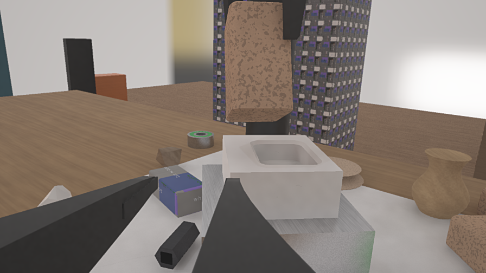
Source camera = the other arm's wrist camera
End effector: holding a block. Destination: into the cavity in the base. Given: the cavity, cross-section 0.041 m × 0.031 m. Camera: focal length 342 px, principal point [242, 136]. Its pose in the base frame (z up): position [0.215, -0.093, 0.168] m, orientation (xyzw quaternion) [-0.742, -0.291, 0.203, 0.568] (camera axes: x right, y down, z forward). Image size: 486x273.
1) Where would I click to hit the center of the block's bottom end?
[257, 116]
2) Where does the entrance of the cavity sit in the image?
[283, 151]
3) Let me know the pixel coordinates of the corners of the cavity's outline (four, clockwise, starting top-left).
[251, 141], [300, 141], [321, 163], [262, 164]
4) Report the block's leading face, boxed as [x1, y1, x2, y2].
[227, 110, 293, 121]
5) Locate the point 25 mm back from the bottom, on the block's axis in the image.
[255, 70]
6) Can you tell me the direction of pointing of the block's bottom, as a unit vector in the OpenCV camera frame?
[0.02, 1.00, -0.09]
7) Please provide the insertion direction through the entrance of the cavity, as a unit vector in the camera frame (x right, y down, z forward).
[-0.03, 0.96, 0.27]
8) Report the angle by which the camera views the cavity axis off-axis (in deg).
72
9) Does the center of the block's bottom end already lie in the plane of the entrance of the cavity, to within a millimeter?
no
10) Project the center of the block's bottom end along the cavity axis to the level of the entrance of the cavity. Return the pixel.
[255, 157]
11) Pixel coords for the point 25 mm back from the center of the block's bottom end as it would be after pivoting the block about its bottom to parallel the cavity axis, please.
[259, 68]
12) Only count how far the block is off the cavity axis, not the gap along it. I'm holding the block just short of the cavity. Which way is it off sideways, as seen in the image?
Left.
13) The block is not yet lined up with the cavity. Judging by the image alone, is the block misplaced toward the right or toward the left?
Toward the left
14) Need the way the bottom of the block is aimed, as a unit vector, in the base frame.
[0.28, -0.24, -0.93]
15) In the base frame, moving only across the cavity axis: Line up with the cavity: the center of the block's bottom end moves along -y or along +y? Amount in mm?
19.6 mm +y
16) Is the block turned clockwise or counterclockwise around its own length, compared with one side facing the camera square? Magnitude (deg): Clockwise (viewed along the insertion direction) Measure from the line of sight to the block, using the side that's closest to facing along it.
10° counterclockwise
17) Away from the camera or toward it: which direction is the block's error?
Toward the camera.
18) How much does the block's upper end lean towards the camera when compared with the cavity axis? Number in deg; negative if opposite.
-21
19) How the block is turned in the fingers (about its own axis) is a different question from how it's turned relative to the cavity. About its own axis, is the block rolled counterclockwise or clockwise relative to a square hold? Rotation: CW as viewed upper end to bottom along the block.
clockwise
